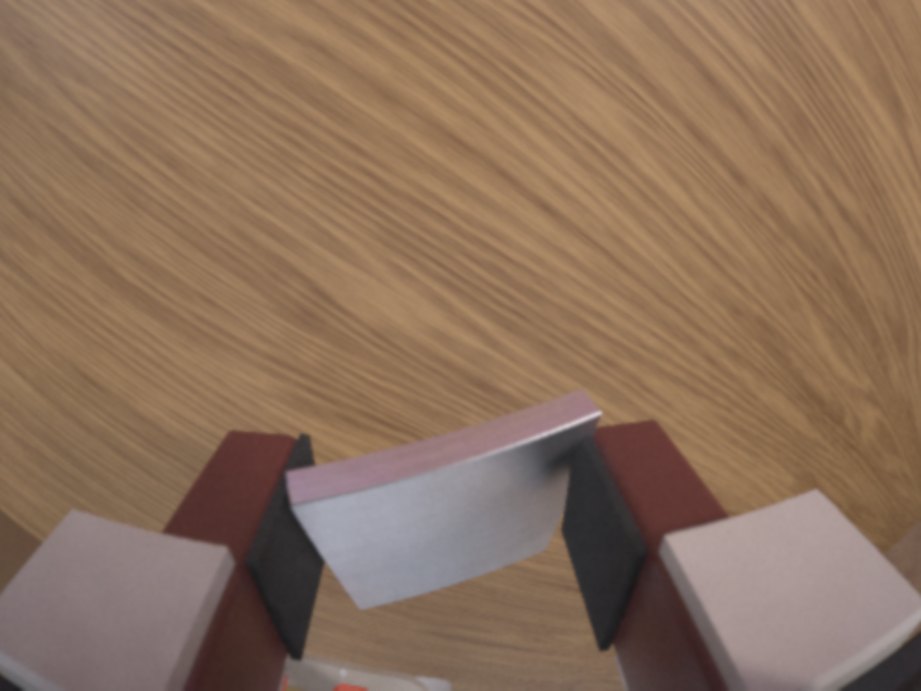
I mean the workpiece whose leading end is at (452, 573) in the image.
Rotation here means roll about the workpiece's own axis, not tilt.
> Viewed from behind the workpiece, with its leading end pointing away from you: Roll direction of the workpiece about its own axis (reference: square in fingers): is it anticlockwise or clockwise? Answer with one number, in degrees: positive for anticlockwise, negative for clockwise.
18
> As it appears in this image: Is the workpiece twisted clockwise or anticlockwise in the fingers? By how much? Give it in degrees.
18° anticlockwise
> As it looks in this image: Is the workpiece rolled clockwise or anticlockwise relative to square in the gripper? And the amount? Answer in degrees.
18° anticlockwise
